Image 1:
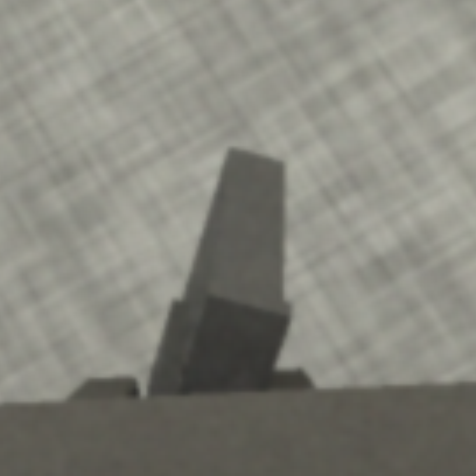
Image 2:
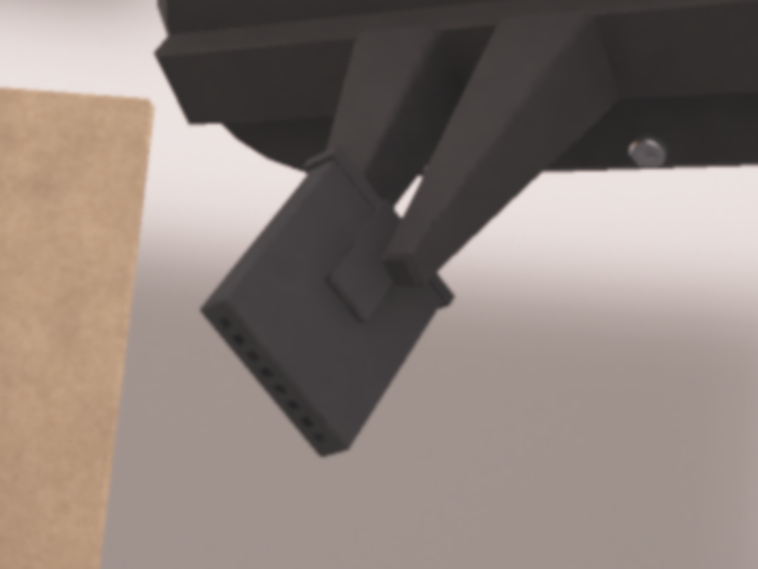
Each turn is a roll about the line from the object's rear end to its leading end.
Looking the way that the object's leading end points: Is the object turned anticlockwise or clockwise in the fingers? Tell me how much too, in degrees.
20.6° clockwise
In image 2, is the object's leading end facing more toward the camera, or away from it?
toward
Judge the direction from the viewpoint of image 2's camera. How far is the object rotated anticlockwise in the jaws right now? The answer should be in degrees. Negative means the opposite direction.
20.6
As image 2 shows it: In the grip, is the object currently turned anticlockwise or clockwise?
anticlockwise
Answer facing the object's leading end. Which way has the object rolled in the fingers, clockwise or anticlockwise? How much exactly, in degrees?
20.6° anticlockwise
